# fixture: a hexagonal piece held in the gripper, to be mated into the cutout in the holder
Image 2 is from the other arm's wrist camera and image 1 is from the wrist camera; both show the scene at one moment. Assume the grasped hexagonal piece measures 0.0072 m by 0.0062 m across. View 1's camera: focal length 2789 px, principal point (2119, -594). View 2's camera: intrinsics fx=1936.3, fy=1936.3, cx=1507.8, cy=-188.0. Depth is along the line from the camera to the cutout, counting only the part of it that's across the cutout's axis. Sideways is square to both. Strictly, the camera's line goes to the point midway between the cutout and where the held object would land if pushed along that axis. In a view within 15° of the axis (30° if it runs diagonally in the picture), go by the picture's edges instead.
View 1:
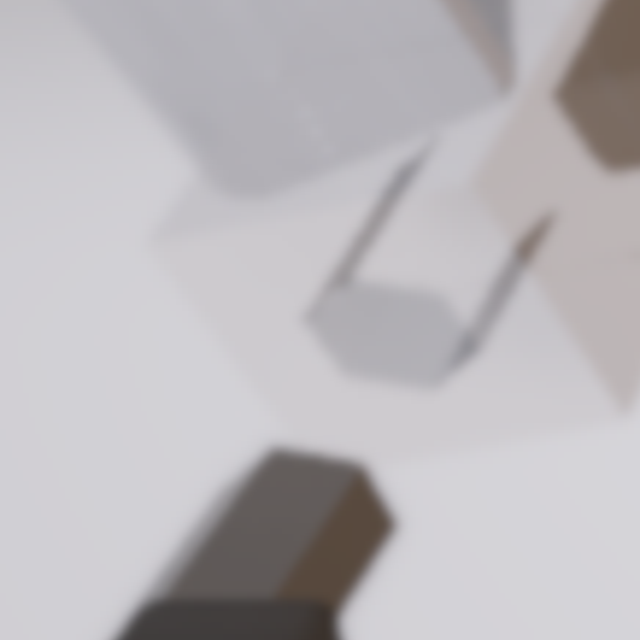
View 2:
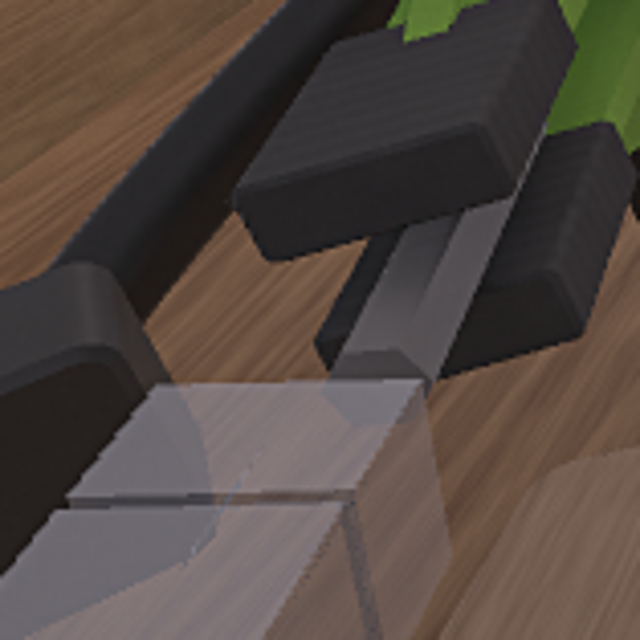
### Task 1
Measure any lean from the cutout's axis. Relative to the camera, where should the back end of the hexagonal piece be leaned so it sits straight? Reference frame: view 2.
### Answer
Toward the camera
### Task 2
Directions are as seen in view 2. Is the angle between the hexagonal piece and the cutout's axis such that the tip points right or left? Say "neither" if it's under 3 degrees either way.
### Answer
right
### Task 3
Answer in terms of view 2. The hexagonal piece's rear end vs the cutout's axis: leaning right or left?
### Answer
left
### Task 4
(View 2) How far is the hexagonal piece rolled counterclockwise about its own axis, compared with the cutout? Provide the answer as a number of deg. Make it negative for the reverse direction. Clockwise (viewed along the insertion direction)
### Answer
0
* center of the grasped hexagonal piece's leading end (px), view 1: (310, 507)
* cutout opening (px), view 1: (392, 335)
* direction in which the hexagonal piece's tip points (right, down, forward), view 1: [-0.07, -0.40, 0.92]
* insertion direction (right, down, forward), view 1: [-0.08, -0.49, 0.87]
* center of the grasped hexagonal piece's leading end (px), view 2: (377, 388)
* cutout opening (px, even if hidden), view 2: (309, 473)
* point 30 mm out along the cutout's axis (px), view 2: (481, 209)
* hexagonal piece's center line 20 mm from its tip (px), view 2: (455, 225)
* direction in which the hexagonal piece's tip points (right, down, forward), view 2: [0.22, 0.37, -0.90]
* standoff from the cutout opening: 8.8 mm
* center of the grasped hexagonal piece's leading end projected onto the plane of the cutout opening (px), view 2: (320, 477)
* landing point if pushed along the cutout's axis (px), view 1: (406, 343)
